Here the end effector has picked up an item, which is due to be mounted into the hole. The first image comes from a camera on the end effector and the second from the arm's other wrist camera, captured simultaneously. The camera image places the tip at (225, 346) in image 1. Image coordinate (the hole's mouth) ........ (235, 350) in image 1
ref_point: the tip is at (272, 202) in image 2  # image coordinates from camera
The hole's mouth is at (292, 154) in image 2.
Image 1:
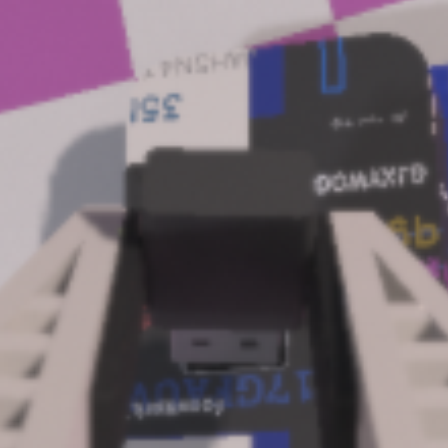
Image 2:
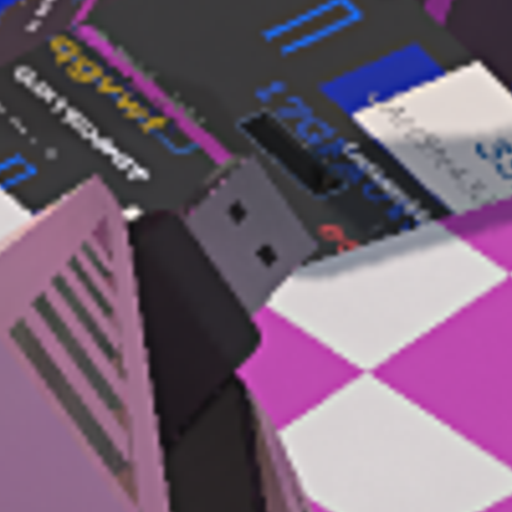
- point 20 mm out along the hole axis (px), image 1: (188, 301)
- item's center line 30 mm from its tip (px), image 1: (228, 222)
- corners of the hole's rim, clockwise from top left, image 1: (185, 334), (285, 327), (286, 365), (184, 372)
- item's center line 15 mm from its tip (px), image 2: (180, 297)
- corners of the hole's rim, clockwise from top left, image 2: (237, 124), (267, 111), (347, 185), (316, 197)
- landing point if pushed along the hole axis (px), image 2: (297, 145)
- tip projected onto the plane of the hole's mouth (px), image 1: (242, 363)
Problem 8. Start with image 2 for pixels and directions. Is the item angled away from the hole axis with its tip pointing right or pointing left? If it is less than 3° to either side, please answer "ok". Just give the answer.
right
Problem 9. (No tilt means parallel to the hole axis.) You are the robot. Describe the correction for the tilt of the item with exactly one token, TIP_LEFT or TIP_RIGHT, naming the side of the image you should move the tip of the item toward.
TIP_LEFT
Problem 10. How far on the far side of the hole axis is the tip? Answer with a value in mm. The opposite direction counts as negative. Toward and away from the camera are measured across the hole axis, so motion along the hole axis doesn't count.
-2
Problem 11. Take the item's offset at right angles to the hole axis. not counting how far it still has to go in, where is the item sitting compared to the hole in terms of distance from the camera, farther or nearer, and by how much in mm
nearer, 2 mm
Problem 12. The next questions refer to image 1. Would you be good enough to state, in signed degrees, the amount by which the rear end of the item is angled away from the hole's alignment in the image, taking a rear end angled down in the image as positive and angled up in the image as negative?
-8°
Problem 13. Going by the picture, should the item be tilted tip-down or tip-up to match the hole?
tip-up
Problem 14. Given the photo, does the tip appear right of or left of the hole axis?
right
